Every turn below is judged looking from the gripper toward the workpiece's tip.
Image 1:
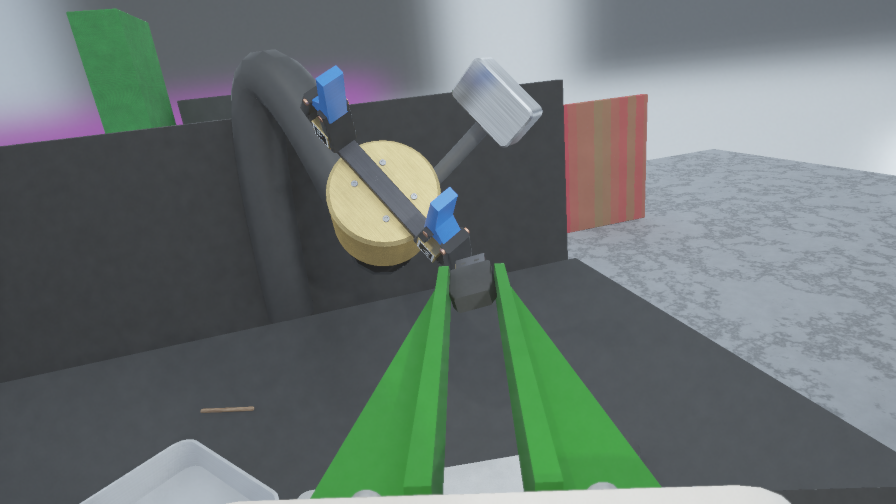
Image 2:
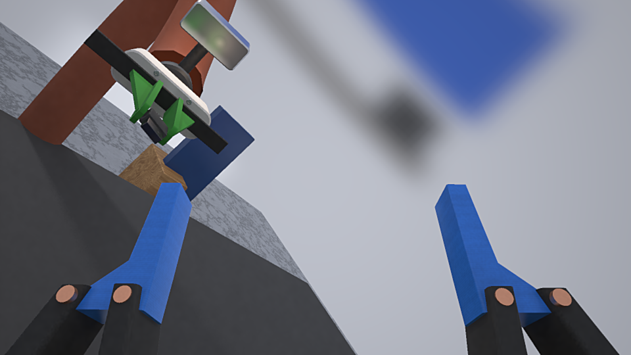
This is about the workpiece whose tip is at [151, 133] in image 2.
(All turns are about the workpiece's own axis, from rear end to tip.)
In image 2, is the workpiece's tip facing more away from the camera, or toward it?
Toward
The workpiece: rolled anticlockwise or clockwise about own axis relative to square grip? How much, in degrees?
Anticlockwise, 14°
